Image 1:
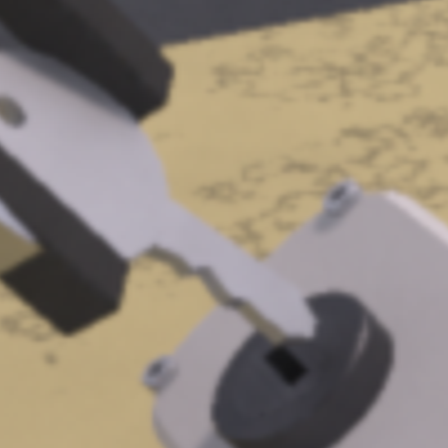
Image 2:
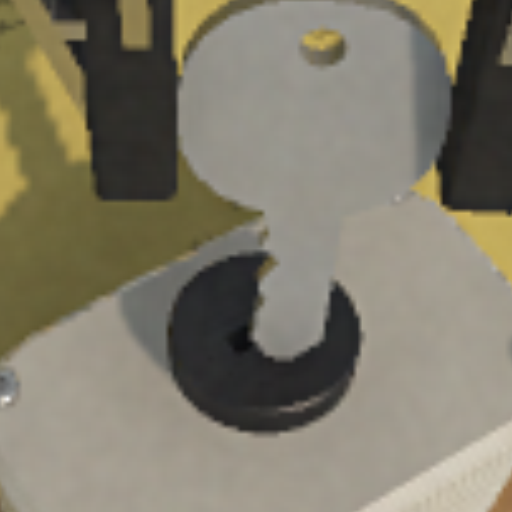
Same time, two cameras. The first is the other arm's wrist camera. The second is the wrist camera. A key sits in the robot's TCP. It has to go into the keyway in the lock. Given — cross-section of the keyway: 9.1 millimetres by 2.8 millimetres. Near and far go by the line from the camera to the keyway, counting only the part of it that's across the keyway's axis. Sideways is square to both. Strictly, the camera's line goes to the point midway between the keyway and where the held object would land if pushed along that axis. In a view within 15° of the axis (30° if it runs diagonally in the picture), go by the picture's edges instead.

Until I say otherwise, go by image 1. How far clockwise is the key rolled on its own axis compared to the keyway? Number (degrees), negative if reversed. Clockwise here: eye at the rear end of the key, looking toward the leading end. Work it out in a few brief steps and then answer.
Across its leading end, its midline runs from [301, 338] to [313, 328]
Matched to the keyway, that would run from [302, 341] to [313, 326]
So it's rolled about 34° clockwise
Final answer: +34

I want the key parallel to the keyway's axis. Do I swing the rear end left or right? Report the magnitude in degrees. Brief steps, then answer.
Leading end at [307, 333]
30 mm back along its center line: [81, 176]
If it were straight, that would be at [126, 146]
The difference has a component of 53.8 px left
At about 9.92 px/mm, that's 53.8 / 9.92 = 5.4 mm
Its rear end leans asin(5.4 / 30) = 10° that way, so its leading end points right
Final answer: 10 degrees right

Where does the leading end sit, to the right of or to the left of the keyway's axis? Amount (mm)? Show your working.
Leading end at [307, 333], keyway at [285, 364]
Gap along the axis ≈ 1.4 mm
Pushed straight in, it lands at [315, 342]
Its miss has a component of 37.1 px right
Scale that way ≈ 9.2 px/mm
Offset = 37.1 / 9.2 = 4.0 mm
Final answer: 4.0 mm right

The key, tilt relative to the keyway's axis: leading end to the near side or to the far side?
near side
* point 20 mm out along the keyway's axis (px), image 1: [168, 245]
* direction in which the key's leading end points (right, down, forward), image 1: [0.75, 0.50, 0.42]
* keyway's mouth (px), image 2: [265, 327]
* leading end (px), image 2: [279, 351]
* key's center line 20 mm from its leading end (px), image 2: [298, 210]
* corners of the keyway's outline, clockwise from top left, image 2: [223, 336], [291, 300], [306, 318], [238, 355]
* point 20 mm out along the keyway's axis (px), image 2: [278, 221]
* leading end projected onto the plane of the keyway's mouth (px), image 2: [278, 357]

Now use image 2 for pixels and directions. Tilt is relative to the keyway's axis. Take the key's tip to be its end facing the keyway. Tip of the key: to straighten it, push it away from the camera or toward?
Away
